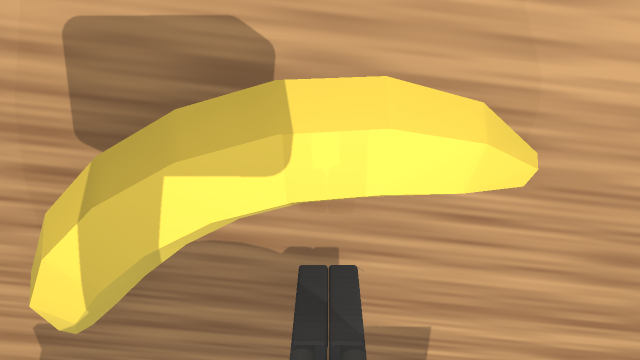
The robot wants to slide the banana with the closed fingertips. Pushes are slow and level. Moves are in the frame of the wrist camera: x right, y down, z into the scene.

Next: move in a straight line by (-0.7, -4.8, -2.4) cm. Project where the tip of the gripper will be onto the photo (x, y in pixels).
(292, 89)

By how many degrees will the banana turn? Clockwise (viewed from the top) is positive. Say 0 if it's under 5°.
-34
